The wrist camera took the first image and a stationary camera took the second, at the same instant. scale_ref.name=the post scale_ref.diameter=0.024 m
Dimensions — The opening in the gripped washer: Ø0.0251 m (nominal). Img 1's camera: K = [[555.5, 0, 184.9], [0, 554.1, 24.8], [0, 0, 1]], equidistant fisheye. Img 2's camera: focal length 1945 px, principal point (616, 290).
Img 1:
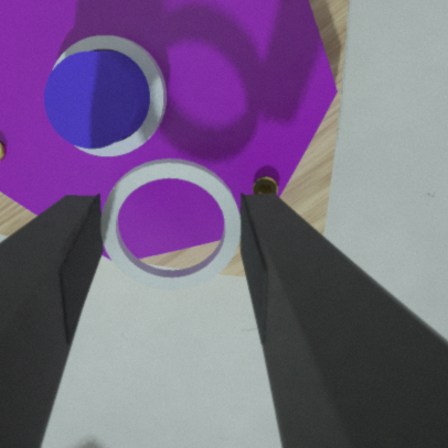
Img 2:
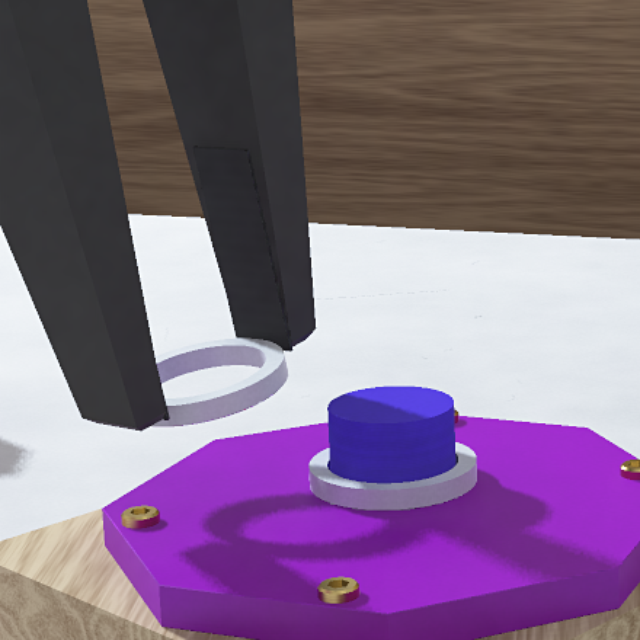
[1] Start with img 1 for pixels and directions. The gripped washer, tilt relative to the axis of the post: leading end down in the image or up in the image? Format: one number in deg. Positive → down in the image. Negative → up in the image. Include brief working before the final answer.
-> Leading end at (171, 223)
10 mm back along its center line: (169, 239)
If it were straight, that would be at (162, 236)
The difference has a component of 2.2 px down in the image
At about 4.22 px/mm, that's 2.2 / 4.22 = 0.5 mm
Its rear end leans asin(0.5 / 10) = 3° that way, so its leading end points up in the image
Final answer: -3
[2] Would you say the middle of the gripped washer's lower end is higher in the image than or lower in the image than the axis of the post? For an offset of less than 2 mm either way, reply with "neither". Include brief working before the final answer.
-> Leading end at (171, 223), post at (89, 100)
Gap along the axis ≈ 2.8 mm
Pushed straight on, it lands at (173, 219)
Its miss has a component of 115.4 px down in the image
Scale that way ≈ 4.05 px/mm
Offset = 115.4 / 4.05 = 28.5 mm
Final answer: lower
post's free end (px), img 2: (391, 404)
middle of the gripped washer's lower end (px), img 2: (205, 391)
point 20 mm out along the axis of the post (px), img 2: (387, 302)
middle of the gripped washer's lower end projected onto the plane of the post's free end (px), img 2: (205, 405)
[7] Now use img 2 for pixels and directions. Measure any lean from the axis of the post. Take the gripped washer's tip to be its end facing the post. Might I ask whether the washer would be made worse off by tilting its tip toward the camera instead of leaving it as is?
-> No
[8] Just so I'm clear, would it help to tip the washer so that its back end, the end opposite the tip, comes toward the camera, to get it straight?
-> No
